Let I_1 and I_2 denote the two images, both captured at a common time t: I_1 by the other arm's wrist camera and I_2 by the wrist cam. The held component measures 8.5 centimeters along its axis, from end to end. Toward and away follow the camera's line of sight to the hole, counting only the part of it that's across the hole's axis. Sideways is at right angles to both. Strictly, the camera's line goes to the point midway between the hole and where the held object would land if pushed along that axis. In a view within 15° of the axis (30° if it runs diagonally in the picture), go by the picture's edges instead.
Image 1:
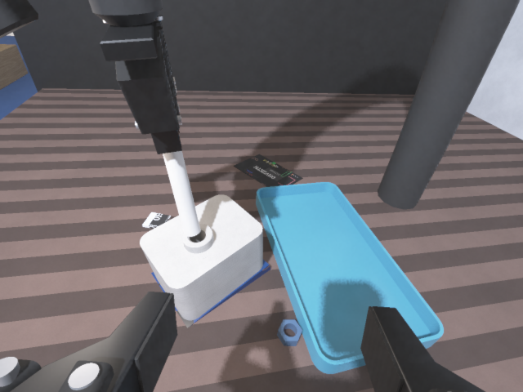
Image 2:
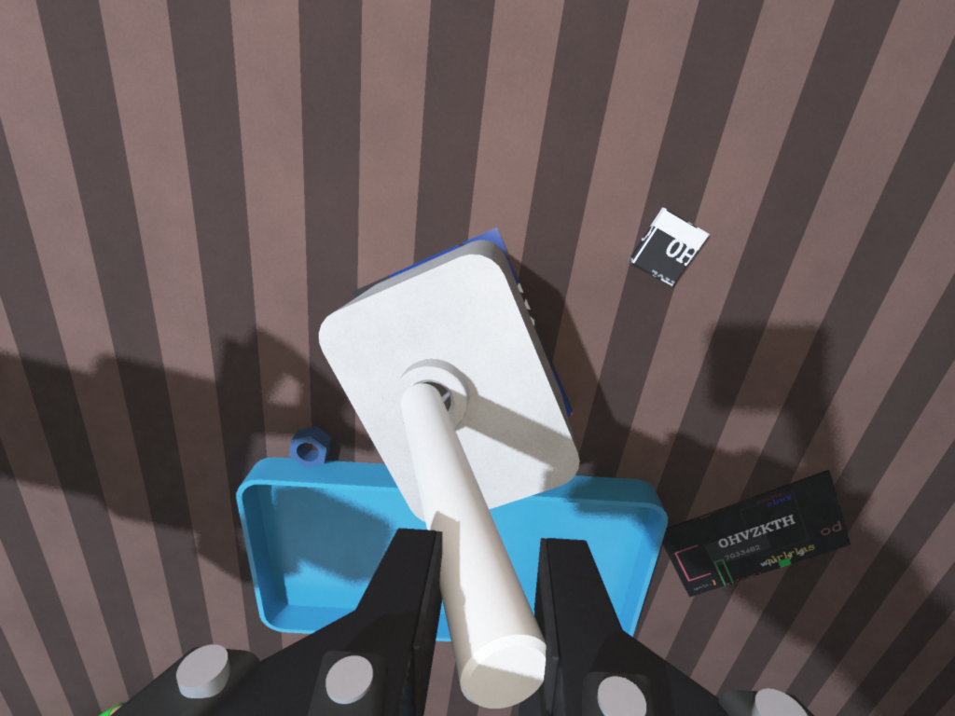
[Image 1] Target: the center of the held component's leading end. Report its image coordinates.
(192, 232)

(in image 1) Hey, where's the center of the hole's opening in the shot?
(197, 234)

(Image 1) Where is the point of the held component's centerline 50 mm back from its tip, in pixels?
(176, 168)

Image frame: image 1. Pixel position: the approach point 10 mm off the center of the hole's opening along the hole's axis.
(195, 226)

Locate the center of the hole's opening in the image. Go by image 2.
(430, 402)

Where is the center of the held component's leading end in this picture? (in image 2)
(421, 401)

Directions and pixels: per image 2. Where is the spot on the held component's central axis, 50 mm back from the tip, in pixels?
(453, 504)

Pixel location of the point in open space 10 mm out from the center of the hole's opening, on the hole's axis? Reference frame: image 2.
(424, 417)

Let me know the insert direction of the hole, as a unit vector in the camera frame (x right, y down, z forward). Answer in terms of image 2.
[0.06, -0.32, 0.94]

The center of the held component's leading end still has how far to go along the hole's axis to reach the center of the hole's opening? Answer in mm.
5.3 mm

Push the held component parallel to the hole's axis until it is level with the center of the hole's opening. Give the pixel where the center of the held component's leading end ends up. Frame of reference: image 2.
(424, 394)

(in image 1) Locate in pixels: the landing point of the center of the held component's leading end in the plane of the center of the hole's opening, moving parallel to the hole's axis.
(194, 237)

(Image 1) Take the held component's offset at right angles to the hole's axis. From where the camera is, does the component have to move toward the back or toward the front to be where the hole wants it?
back

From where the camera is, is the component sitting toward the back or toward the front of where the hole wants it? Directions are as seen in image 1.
front

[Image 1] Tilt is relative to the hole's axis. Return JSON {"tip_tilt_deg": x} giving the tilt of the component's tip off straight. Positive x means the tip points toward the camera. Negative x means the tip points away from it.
{"tip_tilt_deg": 17}

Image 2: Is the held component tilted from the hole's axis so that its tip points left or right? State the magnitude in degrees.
Left, 16°
